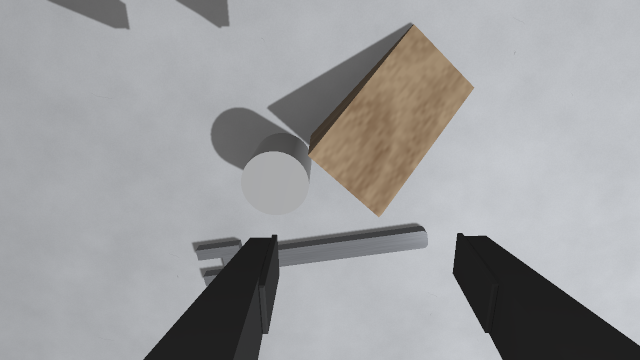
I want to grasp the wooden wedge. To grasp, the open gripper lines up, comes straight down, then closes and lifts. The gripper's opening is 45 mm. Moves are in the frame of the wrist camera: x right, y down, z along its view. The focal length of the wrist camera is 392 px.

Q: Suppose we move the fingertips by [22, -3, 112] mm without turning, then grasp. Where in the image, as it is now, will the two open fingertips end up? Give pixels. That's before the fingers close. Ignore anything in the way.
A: [340, 208] and [423, 208]

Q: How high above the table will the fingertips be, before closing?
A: 49 mm

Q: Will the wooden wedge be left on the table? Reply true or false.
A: true

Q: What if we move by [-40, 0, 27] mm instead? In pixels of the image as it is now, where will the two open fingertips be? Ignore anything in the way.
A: [164, 238] and [302, 237]

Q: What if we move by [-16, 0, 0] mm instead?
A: [216, 254] and [392, 253]

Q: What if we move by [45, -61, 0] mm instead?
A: [454, 16] and [631, 13]

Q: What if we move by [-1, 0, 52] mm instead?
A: [290, 229] and [406, 228]
